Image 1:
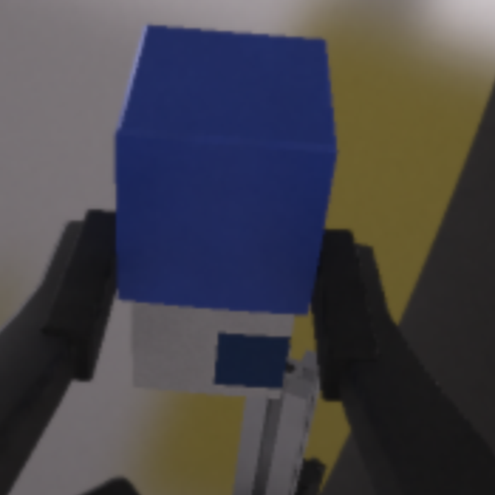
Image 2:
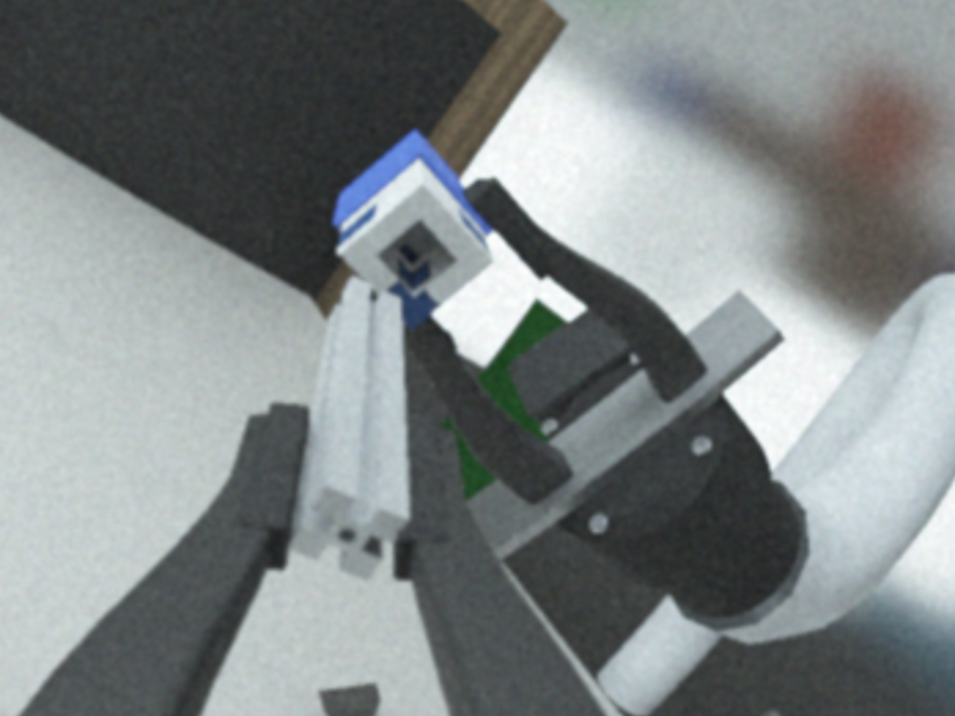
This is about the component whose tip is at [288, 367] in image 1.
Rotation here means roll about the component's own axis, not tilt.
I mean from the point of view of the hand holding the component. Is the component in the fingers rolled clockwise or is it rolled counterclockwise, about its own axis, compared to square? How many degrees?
clockwise, 22 degrees
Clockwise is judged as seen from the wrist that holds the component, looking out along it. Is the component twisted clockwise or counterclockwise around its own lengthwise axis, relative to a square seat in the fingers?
clockwise
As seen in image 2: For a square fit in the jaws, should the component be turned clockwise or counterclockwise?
counterclockwise
